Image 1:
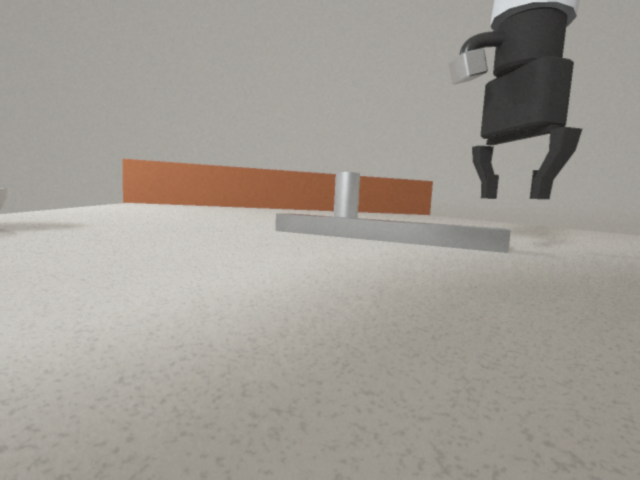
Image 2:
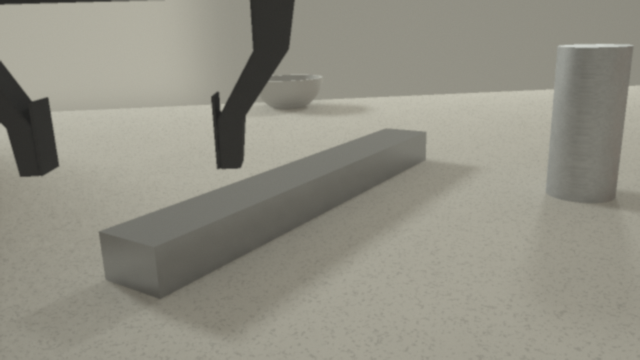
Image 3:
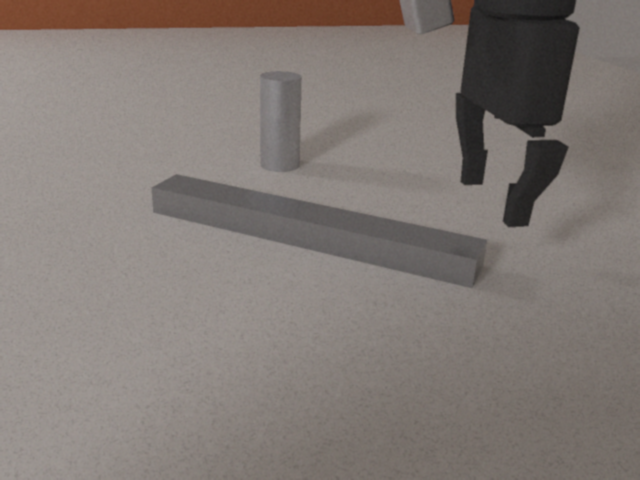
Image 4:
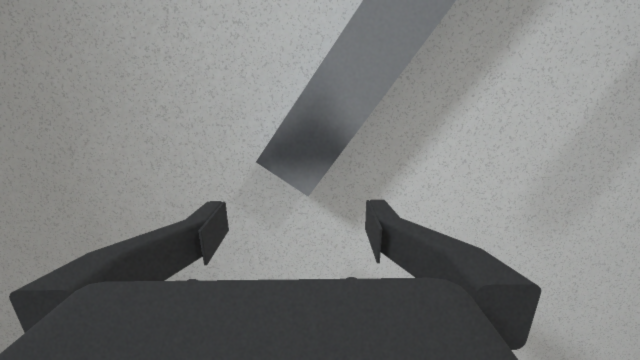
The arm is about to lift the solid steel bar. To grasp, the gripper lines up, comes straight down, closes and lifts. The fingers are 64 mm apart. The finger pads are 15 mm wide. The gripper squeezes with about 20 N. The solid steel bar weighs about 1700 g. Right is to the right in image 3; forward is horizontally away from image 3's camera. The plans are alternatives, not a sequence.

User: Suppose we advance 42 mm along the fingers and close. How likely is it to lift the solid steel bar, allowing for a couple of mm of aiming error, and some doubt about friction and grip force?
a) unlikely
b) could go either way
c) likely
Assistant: a

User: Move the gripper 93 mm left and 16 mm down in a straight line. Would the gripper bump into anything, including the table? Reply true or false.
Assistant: false
